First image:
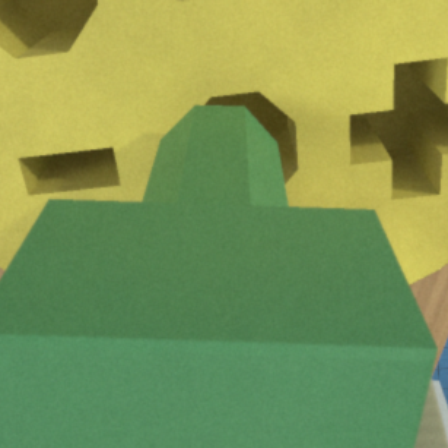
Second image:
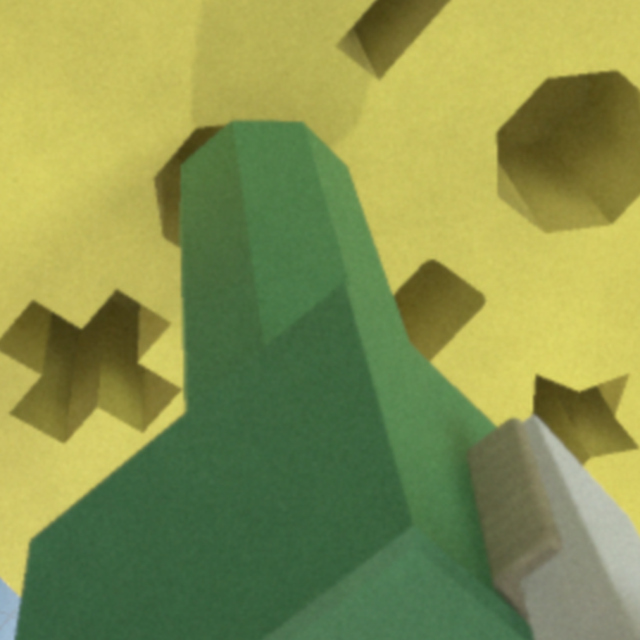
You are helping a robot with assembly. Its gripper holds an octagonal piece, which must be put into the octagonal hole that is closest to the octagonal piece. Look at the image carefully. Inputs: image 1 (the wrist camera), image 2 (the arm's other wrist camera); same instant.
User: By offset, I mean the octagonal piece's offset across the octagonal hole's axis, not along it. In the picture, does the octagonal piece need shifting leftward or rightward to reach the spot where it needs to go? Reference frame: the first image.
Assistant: It needs shifting rightward.

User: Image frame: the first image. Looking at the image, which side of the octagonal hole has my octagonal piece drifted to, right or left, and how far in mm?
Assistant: Left, 7 mm

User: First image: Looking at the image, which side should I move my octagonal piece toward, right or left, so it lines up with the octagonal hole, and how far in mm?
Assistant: Right, 7 mm
